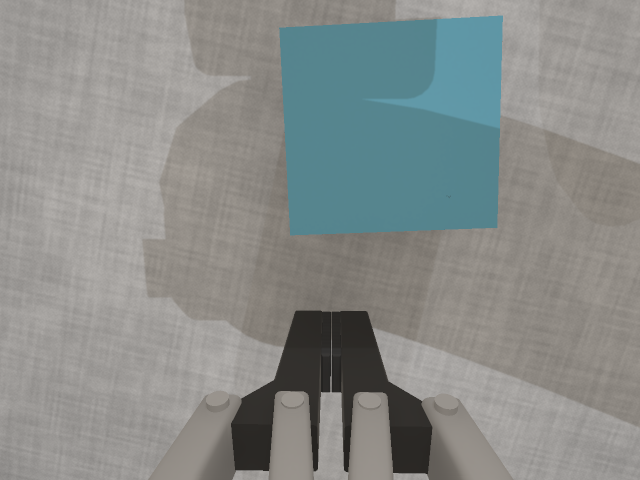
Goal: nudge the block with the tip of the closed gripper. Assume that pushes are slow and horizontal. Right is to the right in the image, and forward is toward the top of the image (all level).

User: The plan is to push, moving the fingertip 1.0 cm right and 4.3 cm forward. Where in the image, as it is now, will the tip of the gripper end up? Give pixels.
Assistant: (365, 187)

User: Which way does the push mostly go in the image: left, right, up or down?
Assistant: up

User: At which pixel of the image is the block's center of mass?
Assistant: (380, 139)

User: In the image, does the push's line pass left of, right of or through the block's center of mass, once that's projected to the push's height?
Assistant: Through it

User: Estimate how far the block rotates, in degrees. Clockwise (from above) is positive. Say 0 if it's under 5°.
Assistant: 0

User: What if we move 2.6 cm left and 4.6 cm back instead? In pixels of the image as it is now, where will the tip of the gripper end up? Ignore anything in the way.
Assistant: (252, 460)
